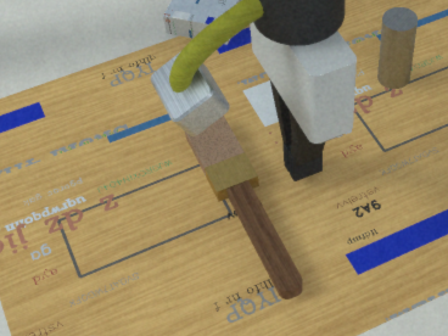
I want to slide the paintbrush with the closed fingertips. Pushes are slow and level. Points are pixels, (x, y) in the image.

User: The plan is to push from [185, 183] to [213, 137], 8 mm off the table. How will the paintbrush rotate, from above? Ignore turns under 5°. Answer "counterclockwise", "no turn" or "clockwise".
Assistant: clockwise

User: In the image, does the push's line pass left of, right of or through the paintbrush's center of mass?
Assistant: Left of it

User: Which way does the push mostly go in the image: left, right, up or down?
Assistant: up
